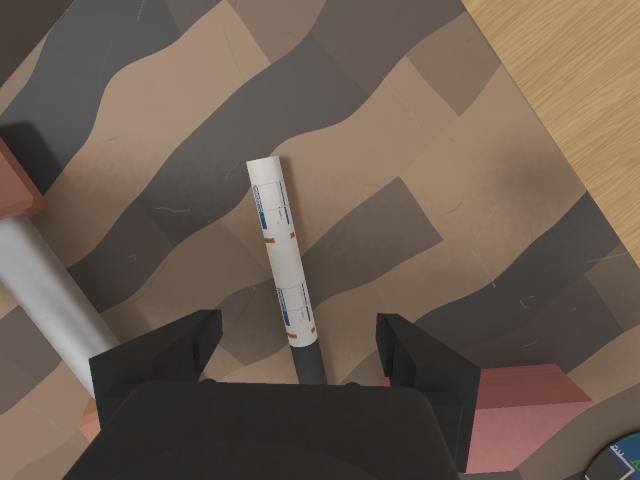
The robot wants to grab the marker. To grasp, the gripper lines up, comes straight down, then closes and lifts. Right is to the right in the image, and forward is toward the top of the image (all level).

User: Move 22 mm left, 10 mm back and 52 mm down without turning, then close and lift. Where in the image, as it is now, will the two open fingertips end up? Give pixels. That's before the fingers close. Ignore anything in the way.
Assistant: (210, 292) and (321, 294)

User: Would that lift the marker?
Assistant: Yes

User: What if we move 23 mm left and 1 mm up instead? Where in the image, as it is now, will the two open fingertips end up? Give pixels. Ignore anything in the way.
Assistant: (164, 323) and (318, 326)

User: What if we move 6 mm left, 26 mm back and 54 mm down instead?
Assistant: (242, 317) and (350, 319)

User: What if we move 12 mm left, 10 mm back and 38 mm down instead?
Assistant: (221, 304) and (341, 306)

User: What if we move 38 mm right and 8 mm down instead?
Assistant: (317, 313) and (464, 317)

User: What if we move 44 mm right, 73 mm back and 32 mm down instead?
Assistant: (331, 417) and (445, 420)

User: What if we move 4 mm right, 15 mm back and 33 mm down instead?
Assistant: (252, 317) and (374, 320)

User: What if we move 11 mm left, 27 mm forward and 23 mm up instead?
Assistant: (160, 279) and (353, 283)
